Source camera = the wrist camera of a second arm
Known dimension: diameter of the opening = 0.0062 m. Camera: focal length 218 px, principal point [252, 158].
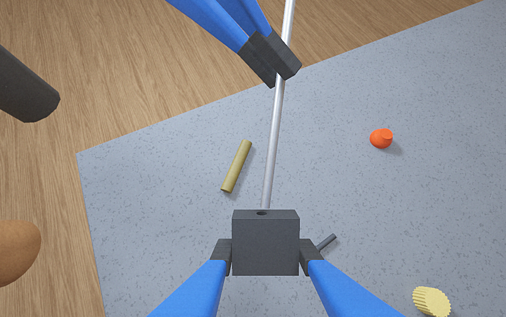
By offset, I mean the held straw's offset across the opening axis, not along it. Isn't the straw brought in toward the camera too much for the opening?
Yes

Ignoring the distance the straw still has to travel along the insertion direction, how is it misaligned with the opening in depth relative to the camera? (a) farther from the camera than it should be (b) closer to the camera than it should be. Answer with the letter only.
b

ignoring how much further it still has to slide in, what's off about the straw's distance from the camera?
it's too close

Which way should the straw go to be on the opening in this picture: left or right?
left

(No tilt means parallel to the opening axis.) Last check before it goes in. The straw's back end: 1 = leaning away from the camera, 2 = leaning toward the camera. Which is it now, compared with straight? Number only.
1

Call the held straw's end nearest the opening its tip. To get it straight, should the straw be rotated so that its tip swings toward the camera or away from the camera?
Away from the camera

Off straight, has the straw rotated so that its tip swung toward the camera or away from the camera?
Toward the camera

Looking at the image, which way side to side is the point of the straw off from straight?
Left

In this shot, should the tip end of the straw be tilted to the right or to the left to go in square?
It should be tilted to the right.
